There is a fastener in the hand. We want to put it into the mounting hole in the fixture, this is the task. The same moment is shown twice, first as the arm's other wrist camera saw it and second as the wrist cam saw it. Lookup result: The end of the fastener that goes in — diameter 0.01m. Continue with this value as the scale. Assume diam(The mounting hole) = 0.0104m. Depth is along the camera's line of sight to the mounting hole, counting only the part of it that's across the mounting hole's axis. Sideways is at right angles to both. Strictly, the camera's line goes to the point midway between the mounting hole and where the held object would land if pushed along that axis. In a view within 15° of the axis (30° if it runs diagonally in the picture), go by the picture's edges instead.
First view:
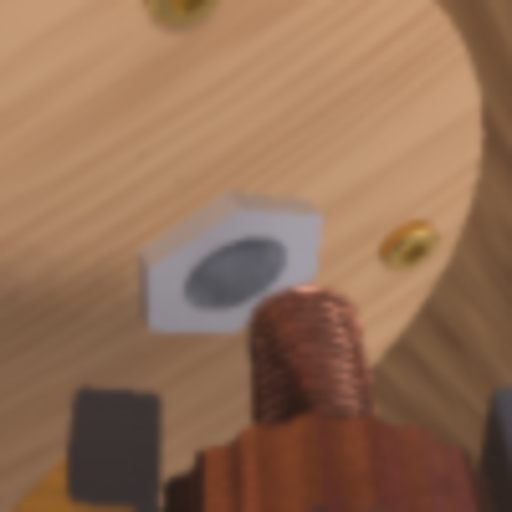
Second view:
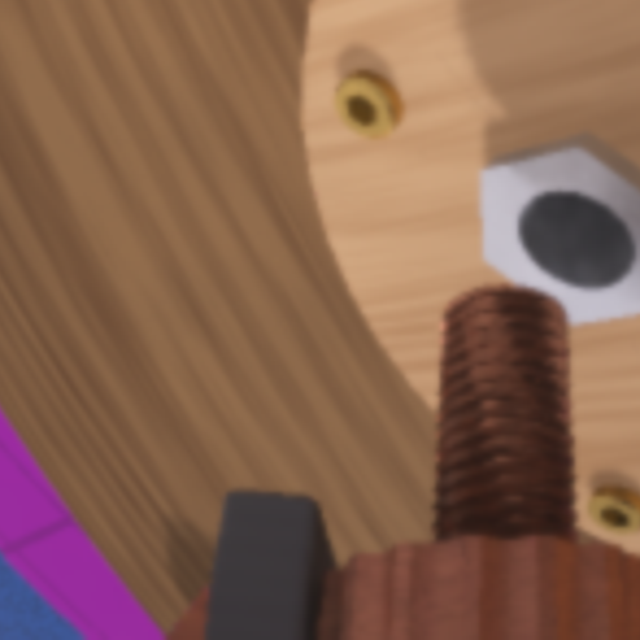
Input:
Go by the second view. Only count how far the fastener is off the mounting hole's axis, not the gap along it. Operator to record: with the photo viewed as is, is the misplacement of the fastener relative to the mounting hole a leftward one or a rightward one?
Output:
Leftward
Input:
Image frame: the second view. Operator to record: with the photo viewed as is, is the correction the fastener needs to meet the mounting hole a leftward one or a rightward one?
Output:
Rightward
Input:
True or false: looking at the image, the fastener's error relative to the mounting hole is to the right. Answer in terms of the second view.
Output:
False
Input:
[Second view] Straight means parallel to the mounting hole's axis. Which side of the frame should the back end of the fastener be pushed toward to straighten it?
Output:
Left
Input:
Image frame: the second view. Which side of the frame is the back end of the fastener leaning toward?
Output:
Right
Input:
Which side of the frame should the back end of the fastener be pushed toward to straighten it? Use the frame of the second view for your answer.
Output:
Left
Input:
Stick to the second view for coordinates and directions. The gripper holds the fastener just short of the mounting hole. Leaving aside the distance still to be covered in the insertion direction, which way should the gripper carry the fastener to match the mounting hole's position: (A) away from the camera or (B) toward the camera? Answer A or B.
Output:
B
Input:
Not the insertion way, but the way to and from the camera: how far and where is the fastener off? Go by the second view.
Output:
3 mm too far from the camera
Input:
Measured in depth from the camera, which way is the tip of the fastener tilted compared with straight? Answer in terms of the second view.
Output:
Toward the camera
